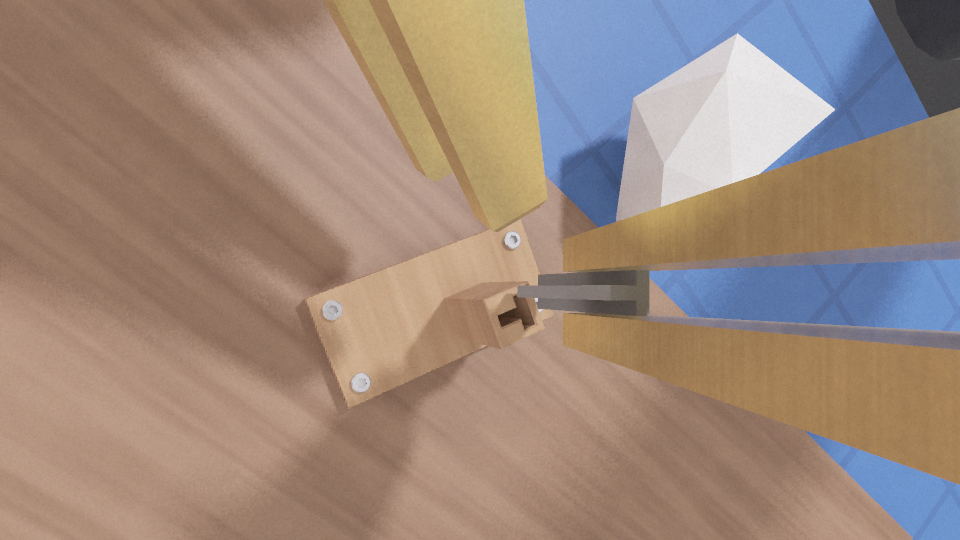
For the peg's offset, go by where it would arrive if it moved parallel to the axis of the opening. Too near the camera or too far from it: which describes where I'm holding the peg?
Too far from it.
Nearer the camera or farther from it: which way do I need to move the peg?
Nearer the camera.
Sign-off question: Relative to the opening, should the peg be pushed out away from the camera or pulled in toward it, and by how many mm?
In toward the camera, 2.7 mm
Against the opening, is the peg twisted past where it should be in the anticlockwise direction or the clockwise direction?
clockwise
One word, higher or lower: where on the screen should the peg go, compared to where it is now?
lower
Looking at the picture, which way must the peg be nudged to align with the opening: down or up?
Down
